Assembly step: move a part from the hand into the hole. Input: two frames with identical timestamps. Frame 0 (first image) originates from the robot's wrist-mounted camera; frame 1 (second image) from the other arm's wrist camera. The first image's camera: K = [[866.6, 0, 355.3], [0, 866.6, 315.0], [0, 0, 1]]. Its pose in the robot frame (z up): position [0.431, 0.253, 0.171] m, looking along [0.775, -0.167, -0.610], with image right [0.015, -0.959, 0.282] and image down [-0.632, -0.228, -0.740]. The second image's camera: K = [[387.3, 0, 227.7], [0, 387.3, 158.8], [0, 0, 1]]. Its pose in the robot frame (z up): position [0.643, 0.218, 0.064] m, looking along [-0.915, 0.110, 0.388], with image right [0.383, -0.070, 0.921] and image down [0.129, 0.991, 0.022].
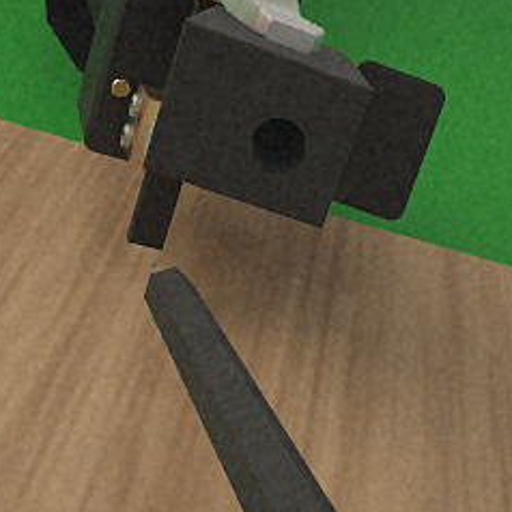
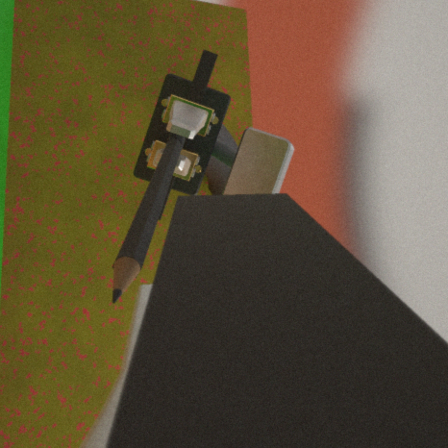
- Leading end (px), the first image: (155, 265)
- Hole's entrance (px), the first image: (278, 146)
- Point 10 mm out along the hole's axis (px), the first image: (277, 157)
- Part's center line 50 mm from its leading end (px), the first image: (223, 390)
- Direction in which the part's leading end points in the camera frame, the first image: [-0.37, -0.36, 0.86]
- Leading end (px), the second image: (113, 301)
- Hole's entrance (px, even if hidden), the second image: (226, 243)
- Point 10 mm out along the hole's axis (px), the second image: (224, 230)
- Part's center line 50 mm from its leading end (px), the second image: (153, 198)
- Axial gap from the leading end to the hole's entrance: 0 mm
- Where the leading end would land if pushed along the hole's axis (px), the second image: (113, 302)
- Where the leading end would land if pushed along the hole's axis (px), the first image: (155, 265)
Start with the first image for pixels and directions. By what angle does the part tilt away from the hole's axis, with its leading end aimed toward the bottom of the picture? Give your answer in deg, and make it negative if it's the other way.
-1
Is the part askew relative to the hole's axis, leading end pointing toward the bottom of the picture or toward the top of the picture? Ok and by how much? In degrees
Up, 1°
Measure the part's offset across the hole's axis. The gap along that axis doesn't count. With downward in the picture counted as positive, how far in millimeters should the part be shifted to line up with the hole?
-20 mm
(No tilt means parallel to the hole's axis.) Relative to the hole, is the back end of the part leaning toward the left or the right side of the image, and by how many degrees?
Toward the right side, 17 degrees
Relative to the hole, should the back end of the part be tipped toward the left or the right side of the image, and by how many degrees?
Toward the left side, 17 degrees
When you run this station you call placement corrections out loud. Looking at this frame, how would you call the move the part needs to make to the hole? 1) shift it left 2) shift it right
2
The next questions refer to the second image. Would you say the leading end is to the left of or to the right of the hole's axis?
Left
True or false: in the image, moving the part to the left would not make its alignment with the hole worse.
False
